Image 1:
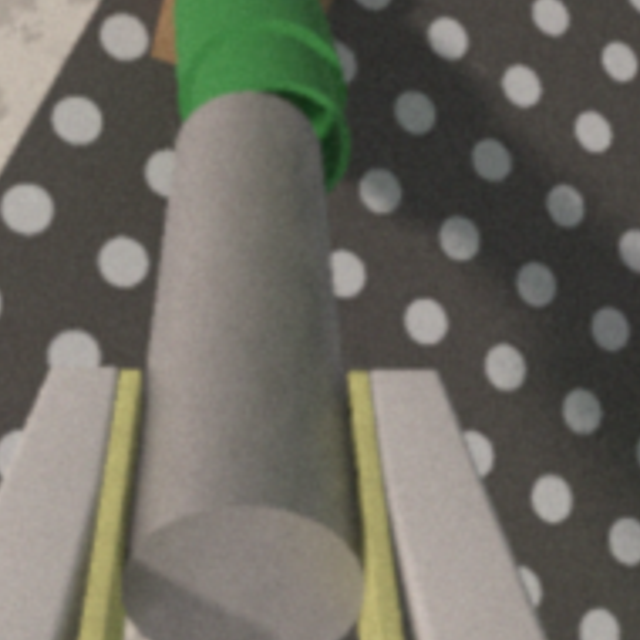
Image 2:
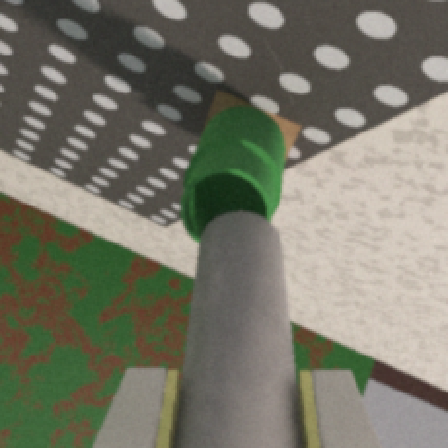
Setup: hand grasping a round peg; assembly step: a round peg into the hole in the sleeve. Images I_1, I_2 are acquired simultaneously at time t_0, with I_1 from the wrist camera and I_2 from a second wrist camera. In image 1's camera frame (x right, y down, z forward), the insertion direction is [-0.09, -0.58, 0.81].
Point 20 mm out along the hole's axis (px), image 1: x=287, y=224
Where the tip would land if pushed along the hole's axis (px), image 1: x=242, y=122
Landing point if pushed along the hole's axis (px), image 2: x=244, y=232
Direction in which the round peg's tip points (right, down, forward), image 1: [-0.01, -0.55, 0.83]
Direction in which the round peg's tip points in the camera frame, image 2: [-0.01, -0.55, 0.83]
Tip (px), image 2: x=240, y=250
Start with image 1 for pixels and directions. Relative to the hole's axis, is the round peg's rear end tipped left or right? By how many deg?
4° left
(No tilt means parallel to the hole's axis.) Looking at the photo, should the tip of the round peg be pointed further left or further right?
It should be pointed further left.
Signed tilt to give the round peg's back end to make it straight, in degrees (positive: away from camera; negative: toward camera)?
+3°
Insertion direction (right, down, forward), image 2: [0.07, -0.52, 0.85]
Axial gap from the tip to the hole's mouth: 10.7 mm
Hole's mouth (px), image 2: x=225, y=212
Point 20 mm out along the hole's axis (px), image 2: x=216, y=246
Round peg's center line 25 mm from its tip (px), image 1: x=246, y=254
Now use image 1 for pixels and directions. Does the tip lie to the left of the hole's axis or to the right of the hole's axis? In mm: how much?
3.9 mm left
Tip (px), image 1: x=247, y=158
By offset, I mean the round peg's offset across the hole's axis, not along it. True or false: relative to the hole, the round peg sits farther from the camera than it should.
False
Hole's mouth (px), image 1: x=273, y=152
